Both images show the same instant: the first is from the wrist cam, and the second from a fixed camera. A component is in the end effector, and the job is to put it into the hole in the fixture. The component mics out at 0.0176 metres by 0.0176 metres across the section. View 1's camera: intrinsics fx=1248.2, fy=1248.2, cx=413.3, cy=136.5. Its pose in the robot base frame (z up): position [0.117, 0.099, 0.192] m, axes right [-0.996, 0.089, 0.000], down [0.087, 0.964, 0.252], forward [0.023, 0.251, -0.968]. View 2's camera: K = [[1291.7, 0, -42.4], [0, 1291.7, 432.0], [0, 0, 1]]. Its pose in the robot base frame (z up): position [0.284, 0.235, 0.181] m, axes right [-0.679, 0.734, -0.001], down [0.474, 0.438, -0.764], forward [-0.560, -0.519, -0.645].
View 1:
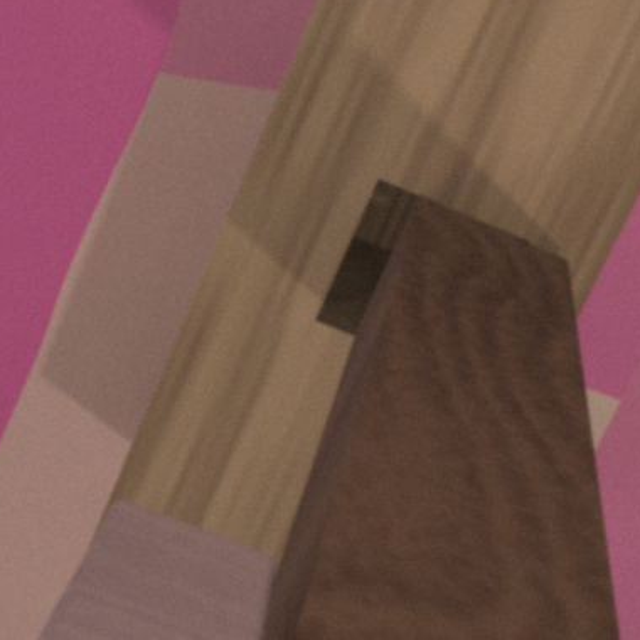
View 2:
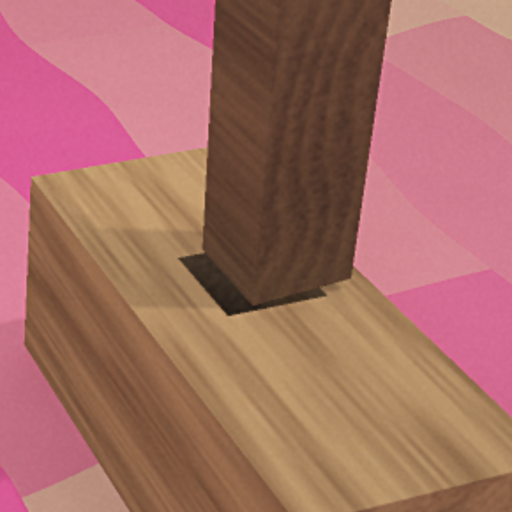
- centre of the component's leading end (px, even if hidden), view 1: x=460, y=295
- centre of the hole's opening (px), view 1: x=421, y=281
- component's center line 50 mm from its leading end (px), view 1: x=431, y=537
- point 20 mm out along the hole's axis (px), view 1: x=422, y=358
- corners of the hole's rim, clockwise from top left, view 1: x=378, y=178, x=529, y=241, x=462, y=379, x=314, y=320
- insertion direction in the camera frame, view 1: [0.00, -0.25, 0.97]
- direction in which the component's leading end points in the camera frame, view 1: [0.08, -0.22, 0.97]
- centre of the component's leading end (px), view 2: x=274, y=265
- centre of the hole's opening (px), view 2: x=251, y=276
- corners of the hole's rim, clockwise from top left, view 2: x=177, y=257, x=272, y=239, x=327, y=295, x=227, y=316
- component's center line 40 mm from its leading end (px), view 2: x=297, y=35
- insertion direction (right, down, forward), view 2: [0.00, 0.76, 0.65]
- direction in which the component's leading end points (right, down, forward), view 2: [0.08, 0.74, 0.66]
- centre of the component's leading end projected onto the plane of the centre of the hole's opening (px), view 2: x=274, y=270
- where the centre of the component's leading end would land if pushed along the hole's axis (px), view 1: x=460, y=292
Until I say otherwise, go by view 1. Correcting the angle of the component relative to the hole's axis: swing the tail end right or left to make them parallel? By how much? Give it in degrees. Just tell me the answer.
right, 4.3°
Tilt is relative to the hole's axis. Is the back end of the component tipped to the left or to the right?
left
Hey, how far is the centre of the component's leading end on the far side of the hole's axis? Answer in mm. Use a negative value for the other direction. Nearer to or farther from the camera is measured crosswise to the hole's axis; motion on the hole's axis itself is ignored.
1.6
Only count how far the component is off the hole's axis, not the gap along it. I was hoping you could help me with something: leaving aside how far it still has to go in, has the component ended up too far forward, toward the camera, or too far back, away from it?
back
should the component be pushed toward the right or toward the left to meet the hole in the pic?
toward the left
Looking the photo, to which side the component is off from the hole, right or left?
Right
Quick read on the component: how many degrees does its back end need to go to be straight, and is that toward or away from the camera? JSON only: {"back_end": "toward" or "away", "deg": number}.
{"back_end": "away", "deg": 2.3}
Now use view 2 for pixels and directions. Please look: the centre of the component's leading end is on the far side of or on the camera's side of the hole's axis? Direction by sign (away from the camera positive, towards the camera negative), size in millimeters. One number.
2.9
